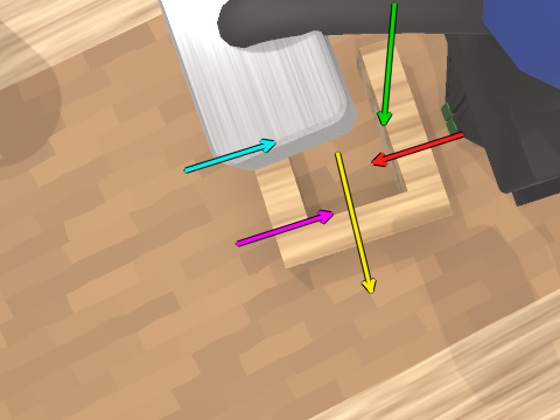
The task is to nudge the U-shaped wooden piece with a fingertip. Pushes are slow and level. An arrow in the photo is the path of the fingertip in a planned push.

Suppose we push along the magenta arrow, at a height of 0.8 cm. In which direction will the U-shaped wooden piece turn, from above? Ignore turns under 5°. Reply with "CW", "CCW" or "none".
CCW
